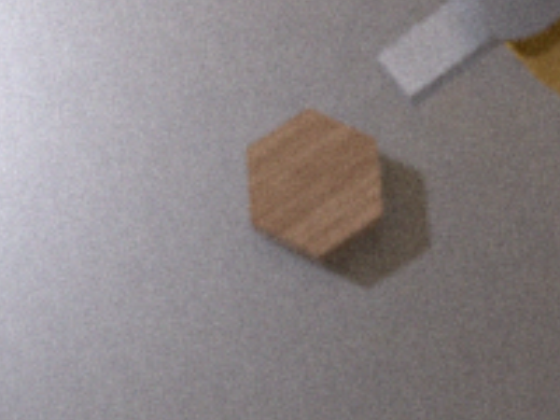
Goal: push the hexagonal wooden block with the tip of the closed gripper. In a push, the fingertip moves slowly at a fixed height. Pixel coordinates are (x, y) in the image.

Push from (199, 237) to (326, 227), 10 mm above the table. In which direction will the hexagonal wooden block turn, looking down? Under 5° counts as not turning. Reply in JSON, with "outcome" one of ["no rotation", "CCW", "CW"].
{"outcome": "CCW"}
